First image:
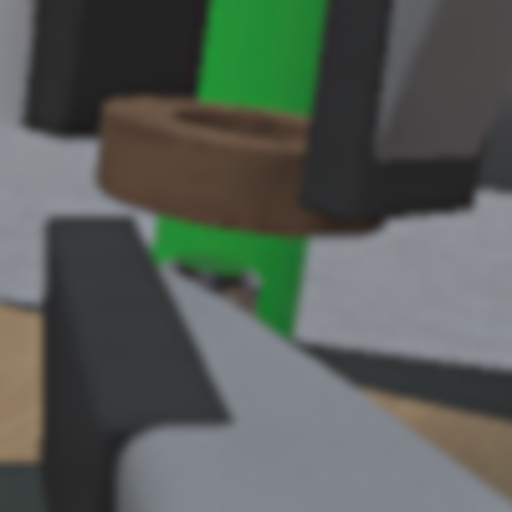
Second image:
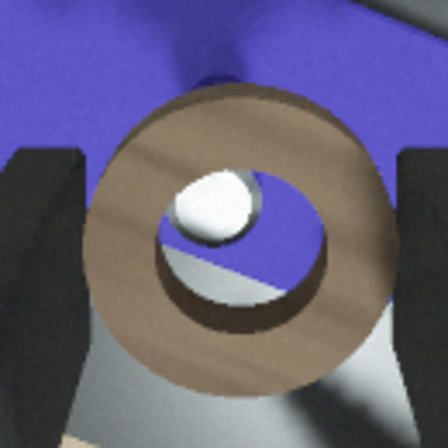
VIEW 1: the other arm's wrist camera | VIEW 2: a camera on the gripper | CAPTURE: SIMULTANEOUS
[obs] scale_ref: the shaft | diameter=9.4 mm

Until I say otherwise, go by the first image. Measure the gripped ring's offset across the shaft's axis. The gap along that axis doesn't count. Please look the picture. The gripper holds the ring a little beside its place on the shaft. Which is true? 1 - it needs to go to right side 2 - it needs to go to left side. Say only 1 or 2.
2
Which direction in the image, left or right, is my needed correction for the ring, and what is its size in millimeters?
Left, 1.8 mm
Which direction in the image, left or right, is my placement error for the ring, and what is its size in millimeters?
Right, 1.8 mm
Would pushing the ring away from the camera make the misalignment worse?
No
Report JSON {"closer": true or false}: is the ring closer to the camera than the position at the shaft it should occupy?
{"closer": true}
